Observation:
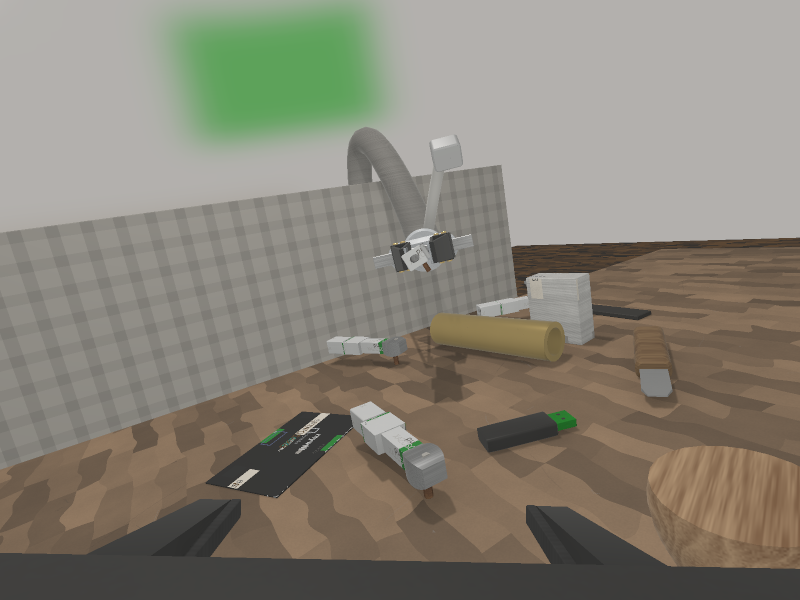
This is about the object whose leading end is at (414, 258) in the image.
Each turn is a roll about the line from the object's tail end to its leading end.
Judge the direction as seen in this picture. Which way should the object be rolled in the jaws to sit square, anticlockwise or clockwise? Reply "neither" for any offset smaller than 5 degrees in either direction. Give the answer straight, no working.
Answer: Clockwise
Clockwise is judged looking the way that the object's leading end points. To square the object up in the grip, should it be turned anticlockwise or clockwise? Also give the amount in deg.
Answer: Anticlockwise, 19.7 degrees
